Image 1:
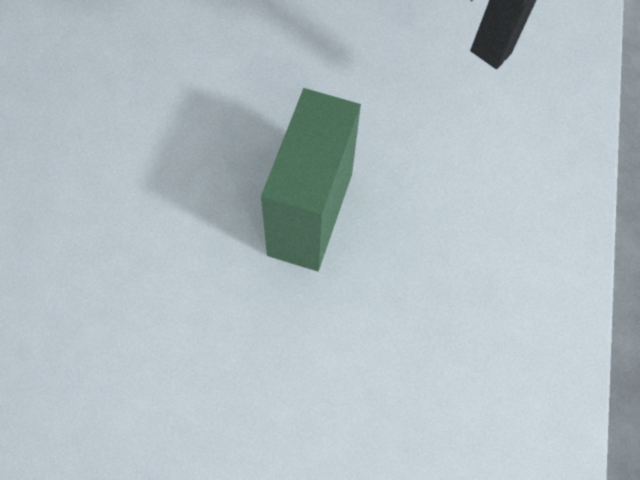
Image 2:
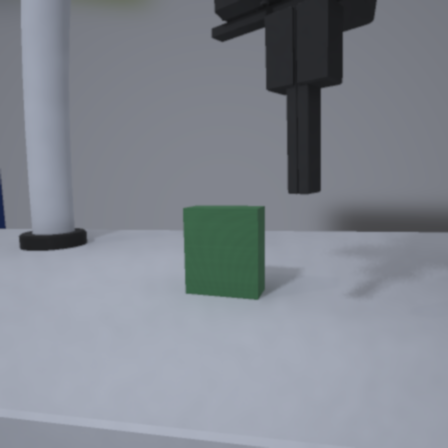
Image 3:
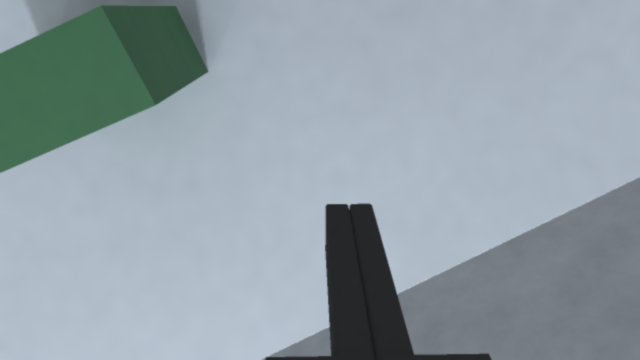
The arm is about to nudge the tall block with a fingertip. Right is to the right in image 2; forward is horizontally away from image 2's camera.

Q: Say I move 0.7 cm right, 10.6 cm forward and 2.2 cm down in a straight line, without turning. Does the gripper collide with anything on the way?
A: No.
